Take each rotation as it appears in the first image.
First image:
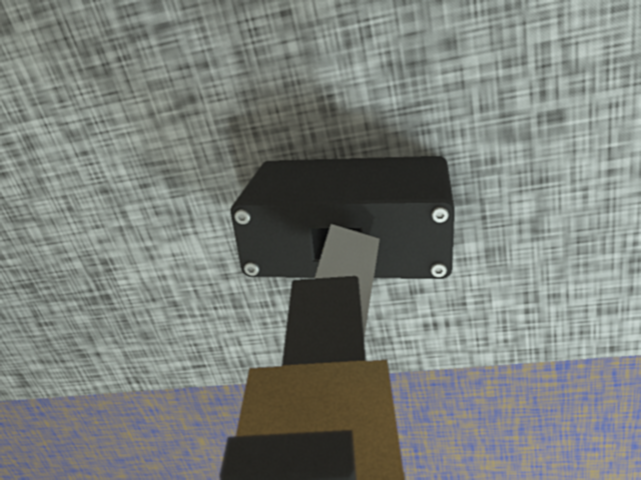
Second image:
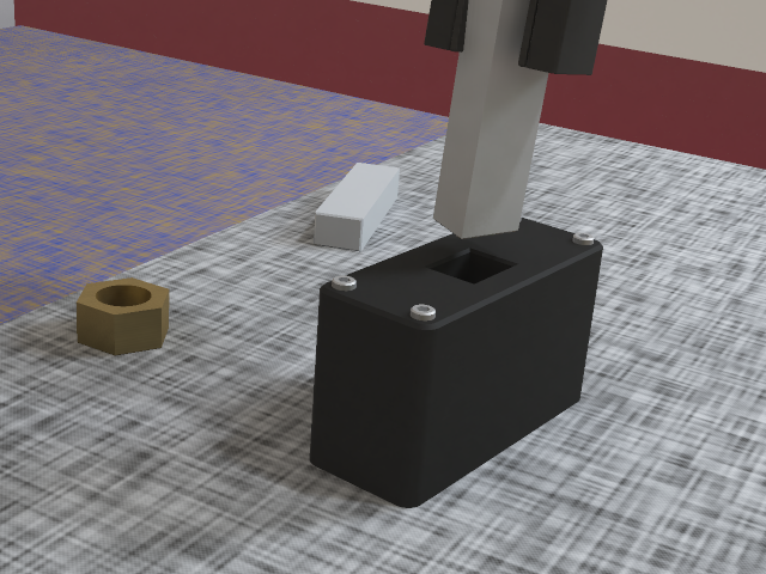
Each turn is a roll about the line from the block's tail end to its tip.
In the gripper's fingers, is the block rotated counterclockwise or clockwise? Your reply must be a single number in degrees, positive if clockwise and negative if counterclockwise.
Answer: 20
